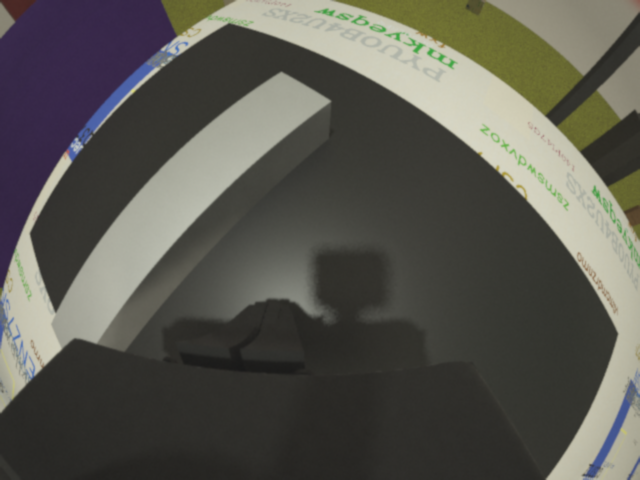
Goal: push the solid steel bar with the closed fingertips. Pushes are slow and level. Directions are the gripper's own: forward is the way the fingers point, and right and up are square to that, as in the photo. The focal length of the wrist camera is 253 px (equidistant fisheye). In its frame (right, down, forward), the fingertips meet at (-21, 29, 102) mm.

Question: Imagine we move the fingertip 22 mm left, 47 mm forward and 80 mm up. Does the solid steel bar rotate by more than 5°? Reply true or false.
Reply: true
